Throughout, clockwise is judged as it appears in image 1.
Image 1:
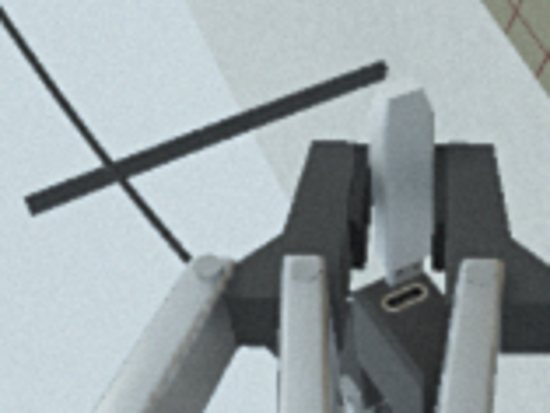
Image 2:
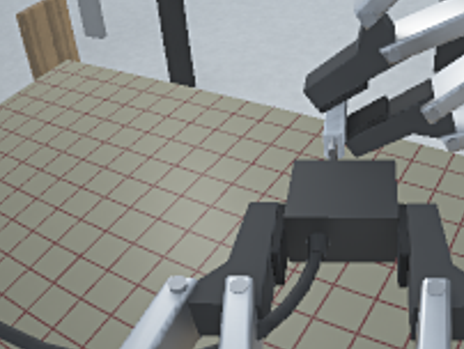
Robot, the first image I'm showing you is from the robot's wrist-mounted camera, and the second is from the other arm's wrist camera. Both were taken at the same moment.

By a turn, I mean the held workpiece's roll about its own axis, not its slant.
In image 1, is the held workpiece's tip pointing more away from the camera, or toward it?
away

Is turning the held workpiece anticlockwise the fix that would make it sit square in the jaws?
no
